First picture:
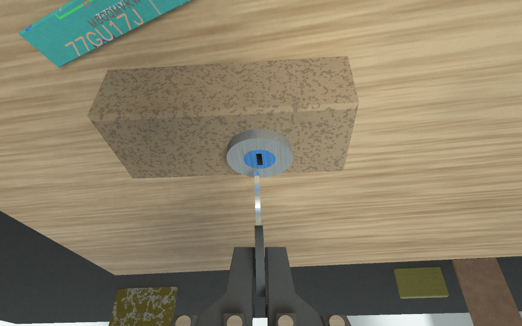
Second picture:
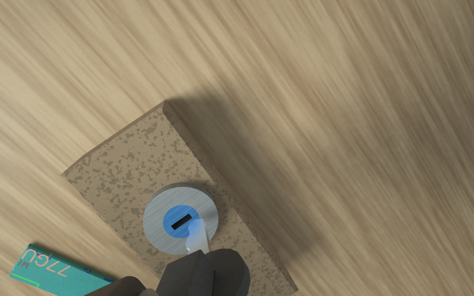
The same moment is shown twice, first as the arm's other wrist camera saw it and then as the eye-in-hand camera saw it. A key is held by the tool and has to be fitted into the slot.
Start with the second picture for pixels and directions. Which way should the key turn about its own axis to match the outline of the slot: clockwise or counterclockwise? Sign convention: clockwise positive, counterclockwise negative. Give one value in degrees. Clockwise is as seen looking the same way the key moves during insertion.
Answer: -4

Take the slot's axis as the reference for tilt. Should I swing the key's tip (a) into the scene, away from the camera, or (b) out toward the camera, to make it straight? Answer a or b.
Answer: b

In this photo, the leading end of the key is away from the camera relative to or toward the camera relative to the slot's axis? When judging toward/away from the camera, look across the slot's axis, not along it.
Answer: Toward
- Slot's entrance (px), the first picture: [259, 159]
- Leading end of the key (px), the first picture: [256, 173]
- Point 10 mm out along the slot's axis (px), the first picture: [259, 178]
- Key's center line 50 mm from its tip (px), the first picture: [260, 292]
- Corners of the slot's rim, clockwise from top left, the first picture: [255, 153], [261, 153], [262, 164], [257, 165]
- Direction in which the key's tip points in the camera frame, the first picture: [-0.04, -0.81, 0.58]
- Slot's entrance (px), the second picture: [181, 221]
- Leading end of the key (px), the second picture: [194, 222]
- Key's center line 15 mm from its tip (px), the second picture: [196, 243]
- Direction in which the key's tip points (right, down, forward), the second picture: [-0.19, -0.19, 0.96]
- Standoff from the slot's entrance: 4 mm
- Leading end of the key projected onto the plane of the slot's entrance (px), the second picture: [193, 217]
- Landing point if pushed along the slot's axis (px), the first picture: [256, 165]

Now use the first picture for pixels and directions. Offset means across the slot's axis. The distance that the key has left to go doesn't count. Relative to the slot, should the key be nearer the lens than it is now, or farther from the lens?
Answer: Nearer
